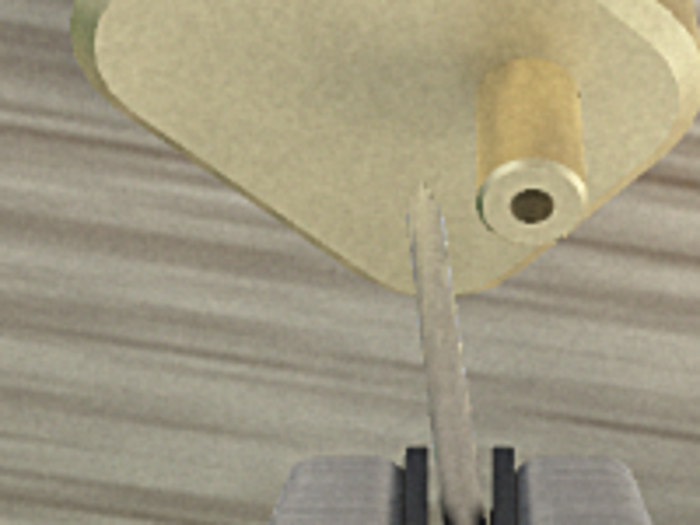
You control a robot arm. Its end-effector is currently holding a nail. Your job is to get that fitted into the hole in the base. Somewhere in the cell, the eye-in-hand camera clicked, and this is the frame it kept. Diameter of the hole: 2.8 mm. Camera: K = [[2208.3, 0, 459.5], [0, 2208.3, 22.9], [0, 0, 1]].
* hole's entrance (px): x=532, y=206
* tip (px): x=420, y=181
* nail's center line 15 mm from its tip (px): x=442, y=354
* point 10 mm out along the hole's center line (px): x=537, y=314
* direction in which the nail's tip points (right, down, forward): [-0.09, -0.56, 0.82]
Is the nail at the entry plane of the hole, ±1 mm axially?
no
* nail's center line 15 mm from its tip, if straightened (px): x=416, y=356
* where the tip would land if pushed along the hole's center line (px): x=421, y=139
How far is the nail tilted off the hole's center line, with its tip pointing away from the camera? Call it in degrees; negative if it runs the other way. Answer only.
0
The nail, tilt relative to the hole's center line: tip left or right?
left
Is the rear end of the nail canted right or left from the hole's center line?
right
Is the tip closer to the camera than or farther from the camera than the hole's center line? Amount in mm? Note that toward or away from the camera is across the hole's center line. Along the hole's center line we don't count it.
5.3 mm closer
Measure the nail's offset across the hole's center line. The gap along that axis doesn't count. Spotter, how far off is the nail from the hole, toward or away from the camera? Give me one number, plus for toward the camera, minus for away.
+5.3 mm
